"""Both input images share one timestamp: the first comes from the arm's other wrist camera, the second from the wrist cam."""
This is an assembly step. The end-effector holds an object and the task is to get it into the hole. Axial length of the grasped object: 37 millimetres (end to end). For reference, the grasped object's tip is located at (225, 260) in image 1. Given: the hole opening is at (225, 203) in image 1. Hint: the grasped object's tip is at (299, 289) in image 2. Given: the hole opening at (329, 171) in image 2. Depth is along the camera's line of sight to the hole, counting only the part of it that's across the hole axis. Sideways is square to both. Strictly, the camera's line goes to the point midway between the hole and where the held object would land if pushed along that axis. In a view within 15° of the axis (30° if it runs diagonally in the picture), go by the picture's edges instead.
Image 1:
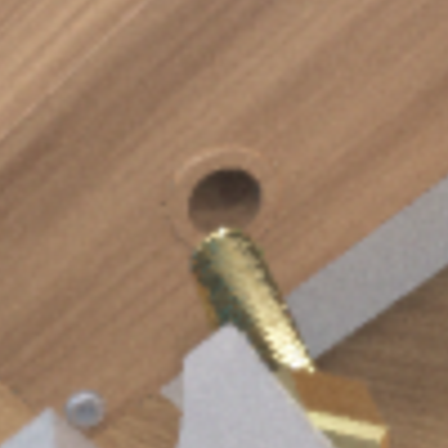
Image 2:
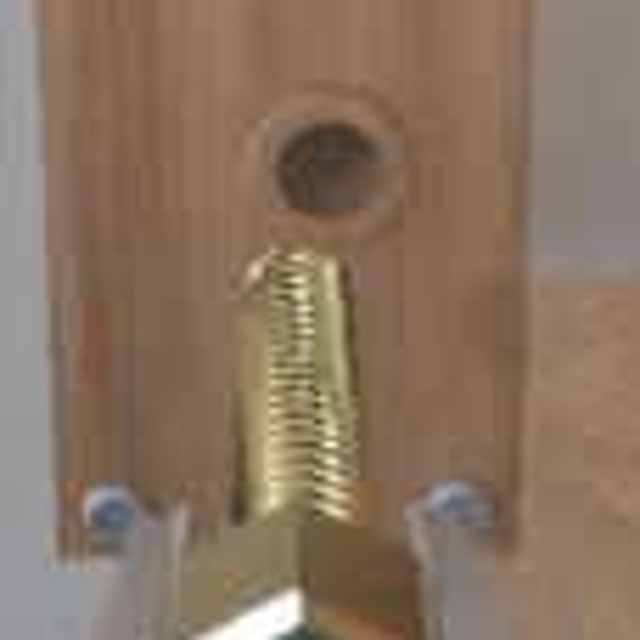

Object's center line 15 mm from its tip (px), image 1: (255, 335)
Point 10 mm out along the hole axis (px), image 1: (243, 243)
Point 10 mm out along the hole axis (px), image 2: (332, 233)
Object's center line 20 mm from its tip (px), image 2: (299, 481)
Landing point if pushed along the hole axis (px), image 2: (298, 191)
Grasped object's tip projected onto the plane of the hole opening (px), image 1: (200, 198)
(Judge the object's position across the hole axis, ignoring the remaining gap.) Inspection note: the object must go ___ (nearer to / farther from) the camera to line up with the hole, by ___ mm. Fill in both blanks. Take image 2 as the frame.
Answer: Nearer to, 1.7 mm
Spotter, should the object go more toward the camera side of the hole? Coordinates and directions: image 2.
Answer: Yes
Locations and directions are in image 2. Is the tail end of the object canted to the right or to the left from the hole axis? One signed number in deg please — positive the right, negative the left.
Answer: 0
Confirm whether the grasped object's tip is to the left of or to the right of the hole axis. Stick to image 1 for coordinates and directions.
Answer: Left
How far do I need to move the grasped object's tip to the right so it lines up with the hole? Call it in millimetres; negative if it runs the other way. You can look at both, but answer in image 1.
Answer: 2.4
